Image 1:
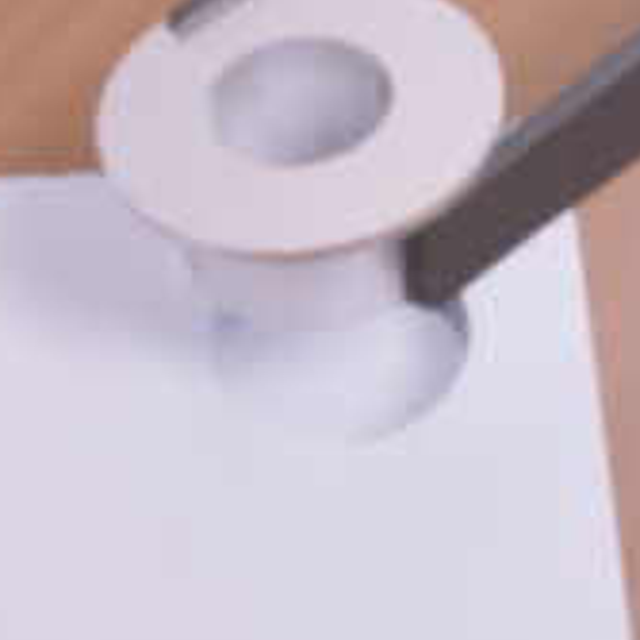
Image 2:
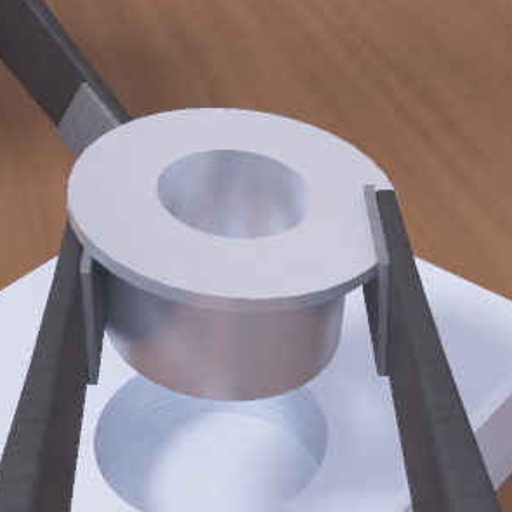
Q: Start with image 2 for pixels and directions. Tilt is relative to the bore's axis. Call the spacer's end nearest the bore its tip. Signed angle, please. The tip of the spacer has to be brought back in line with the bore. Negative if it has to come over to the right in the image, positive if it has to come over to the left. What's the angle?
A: -6°
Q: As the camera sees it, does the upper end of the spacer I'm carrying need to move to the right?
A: No
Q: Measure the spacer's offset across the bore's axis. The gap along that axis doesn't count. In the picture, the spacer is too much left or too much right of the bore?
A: Too much right
